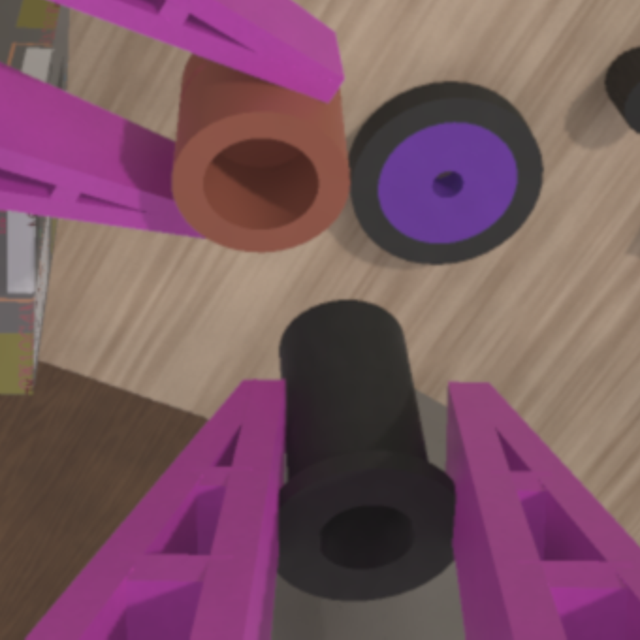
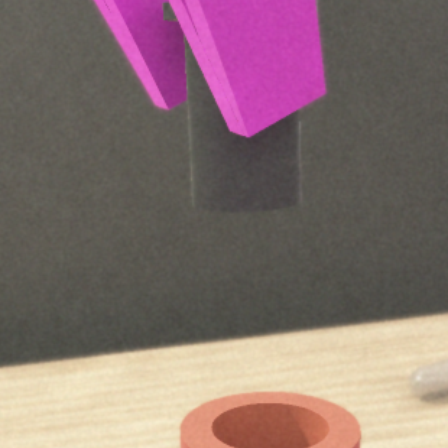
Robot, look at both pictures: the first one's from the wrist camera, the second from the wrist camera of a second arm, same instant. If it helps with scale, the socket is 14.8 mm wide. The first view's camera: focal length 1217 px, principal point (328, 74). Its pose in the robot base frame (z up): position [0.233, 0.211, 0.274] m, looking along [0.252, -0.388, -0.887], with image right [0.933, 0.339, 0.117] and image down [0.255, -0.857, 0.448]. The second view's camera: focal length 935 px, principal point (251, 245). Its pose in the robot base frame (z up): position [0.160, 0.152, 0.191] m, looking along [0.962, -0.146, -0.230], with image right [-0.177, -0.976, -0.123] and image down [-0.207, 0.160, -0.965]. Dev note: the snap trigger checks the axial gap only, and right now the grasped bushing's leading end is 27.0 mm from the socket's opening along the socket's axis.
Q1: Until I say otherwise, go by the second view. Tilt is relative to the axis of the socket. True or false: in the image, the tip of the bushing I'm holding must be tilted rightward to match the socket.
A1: False
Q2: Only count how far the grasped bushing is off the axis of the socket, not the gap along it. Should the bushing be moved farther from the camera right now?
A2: No
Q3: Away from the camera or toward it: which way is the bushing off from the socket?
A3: away
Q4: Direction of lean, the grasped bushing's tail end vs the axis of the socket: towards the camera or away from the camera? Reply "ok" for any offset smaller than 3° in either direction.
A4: ok
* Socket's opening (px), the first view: (261, 185)
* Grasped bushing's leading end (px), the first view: (342, 347)
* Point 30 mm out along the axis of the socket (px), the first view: (261, 358)
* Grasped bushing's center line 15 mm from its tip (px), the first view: (356, 454)
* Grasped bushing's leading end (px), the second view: (247, 201)
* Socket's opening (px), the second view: (270, 426)
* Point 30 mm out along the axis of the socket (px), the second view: (271, 191)
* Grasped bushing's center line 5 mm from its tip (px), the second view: (245, 162)
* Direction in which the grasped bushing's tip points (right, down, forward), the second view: [0.03, 0.98, 0.22]
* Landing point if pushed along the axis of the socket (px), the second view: (247, 399)
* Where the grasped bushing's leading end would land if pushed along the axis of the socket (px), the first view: (329, 194)
